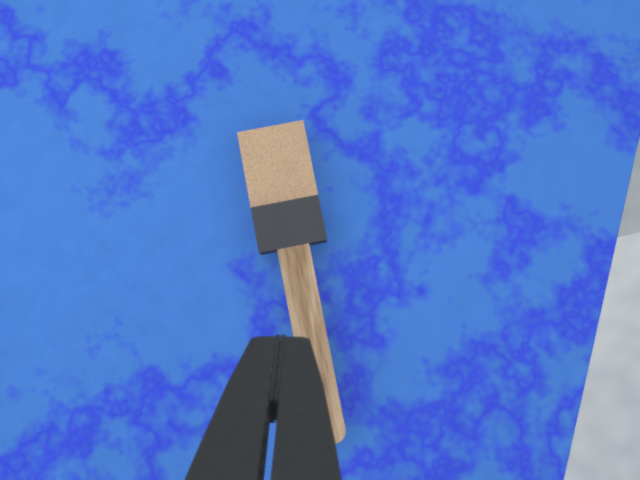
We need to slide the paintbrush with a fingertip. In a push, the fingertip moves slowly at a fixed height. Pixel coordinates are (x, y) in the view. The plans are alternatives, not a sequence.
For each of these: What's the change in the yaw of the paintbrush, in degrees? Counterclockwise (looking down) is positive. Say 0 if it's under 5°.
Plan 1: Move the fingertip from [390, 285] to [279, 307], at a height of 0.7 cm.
-22
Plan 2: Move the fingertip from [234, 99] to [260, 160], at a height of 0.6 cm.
0
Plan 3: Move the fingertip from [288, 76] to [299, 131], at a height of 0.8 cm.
0
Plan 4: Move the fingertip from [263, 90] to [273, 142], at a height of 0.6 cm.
0
